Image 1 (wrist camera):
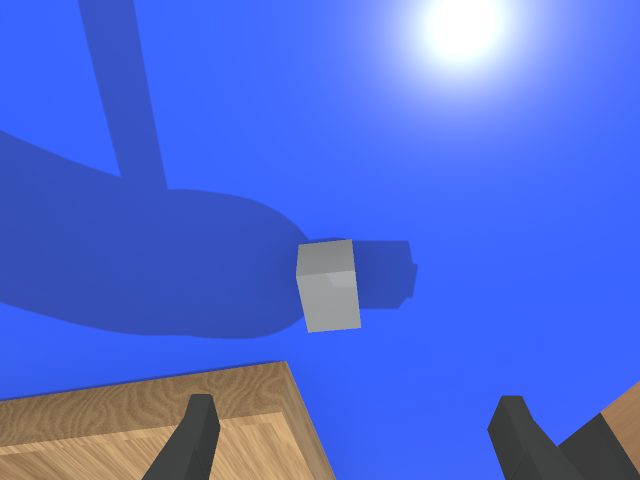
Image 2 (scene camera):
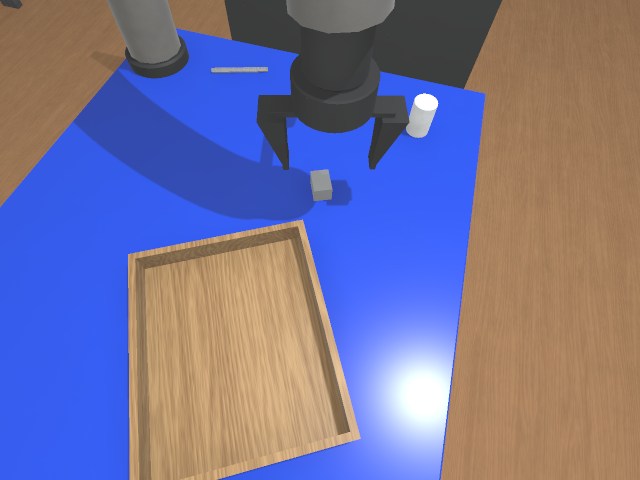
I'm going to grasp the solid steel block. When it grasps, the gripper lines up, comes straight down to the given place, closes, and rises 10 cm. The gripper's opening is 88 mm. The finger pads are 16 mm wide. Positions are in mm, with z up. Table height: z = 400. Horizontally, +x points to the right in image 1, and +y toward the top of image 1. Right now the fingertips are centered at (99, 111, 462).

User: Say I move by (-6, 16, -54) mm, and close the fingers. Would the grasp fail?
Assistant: No.
